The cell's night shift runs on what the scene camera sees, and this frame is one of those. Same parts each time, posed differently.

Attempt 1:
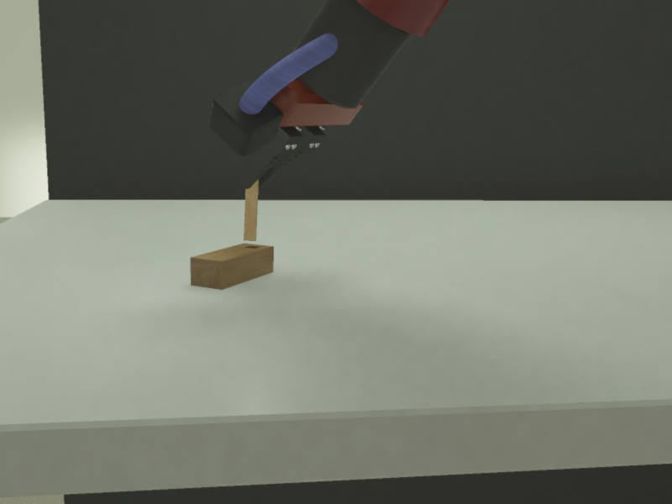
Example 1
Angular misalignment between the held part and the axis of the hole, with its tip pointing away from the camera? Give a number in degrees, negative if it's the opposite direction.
-11

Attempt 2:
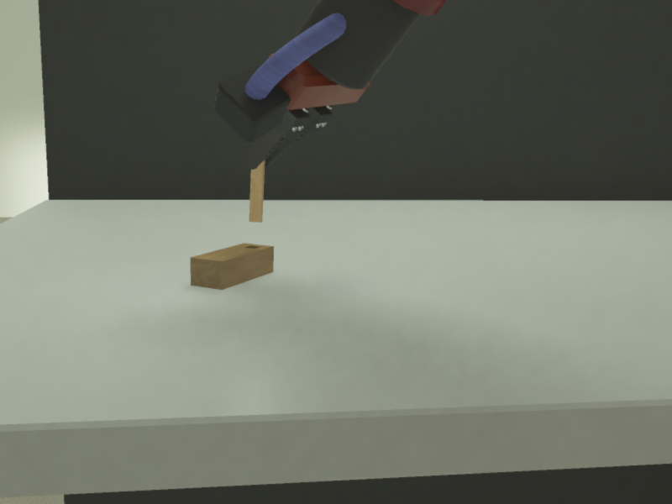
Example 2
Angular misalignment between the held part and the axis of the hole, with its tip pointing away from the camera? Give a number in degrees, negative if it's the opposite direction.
-5

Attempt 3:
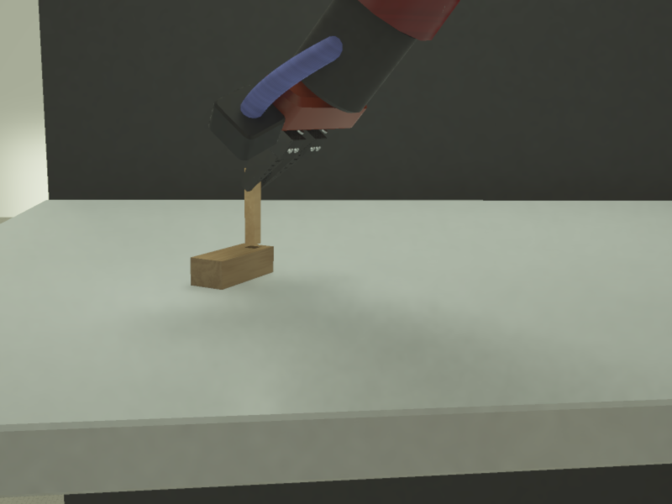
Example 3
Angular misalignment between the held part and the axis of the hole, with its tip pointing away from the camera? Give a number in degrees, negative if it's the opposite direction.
0
